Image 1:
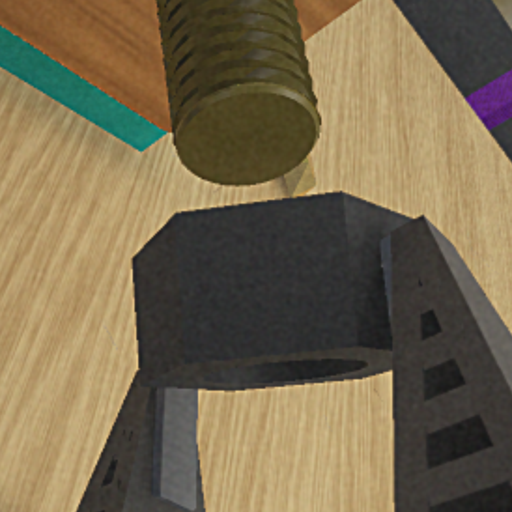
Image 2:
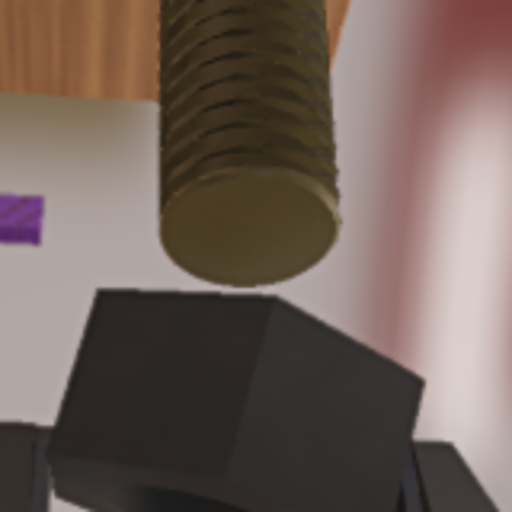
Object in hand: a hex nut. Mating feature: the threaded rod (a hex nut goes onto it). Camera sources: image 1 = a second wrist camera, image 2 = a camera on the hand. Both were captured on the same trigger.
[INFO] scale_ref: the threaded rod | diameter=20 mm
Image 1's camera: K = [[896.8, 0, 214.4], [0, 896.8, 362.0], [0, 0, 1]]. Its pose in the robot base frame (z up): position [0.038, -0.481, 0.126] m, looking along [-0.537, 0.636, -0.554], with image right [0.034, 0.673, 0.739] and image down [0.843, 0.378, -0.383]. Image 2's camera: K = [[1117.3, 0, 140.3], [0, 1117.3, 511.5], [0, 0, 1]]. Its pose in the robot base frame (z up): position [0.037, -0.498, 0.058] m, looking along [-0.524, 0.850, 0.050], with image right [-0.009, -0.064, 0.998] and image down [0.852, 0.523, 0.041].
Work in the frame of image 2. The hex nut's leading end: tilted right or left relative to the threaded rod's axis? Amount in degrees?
16° right
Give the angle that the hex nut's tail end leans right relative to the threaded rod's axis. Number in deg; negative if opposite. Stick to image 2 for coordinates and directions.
-16
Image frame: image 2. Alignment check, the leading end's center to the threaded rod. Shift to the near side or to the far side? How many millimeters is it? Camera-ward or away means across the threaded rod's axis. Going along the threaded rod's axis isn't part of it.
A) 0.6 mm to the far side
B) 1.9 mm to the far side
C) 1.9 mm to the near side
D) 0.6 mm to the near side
C
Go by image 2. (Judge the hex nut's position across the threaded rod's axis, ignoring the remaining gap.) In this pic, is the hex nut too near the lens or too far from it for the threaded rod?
Too far
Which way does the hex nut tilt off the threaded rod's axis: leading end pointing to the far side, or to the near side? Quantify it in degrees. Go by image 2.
11° to the near side
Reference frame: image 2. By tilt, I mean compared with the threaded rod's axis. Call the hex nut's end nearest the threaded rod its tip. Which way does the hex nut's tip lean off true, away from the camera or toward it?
Toward
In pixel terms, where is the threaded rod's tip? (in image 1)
[248, 142]
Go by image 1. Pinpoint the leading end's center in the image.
[273, 238]
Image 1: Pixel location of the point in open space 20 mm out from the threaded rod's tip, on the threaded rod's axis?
[269, 268]
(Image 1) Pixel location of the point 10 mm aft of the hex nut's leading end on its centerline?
[280, 316]
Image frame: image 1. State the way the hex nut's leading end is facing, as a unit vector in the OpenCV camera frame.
[-0.08, -0.99, 0.14]
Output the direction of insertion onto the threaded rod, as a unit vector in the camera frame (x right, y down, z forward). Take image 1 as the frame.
[-0.11, -0.88, 0.46]
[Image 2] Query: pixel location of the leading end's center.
[249, 364]
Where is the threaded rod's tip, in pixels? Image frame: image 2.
[249, 236]
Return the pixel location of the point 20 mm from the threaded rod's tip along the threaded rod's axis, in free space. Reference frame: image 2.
[254, 400]
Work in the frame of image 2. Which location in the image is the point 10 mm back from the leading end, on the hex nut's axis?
[224, 455]
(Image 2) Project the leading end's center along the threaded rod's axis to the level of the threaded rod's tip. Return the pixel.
[246, 247]
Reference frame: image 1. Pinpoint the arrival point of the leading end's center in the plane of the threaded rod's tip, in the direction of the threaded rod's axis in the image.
[257, 149]
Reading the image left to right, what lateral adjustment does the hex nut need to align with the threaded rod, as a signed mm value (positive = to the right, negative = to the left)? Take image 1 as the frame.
-1.1 mm
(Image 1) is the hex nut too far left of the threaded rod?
no
